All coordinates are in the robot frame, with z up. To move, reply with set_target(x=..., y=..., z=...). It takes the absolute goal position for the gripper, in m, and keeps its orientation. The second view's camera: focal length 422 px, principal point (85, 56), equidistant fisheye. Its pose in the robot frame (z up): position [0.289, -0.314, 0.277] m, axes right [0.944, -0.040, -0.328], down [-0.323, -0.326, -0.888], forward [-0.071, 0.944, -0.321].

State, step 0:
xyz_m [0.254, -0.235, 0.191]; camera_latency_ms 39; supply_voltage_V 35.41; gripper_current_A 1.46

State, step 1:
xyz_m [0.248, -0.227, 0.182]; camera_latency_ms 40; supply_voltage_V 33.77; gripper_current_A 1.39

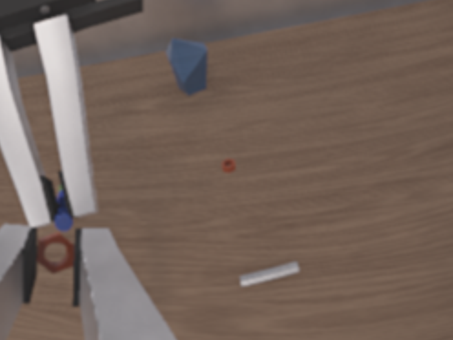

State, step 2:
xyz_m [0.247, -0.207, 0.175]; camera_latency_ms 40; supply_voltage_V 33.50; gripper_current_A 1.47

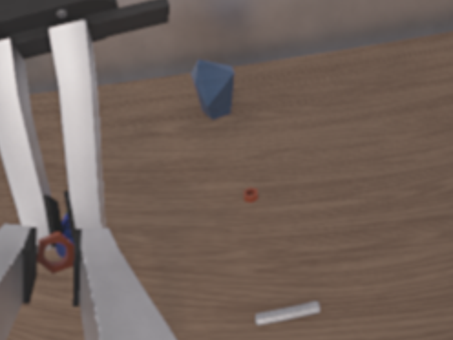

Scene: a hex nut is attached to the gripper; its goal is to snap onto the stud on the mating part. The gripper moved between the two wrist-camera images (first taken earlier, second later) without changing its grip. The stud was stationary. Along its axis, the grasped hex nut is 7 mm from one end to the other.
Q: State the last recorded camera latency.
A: 40 ms
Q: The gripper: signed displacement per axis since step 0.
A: [-0.007, 0.028, -0.016]
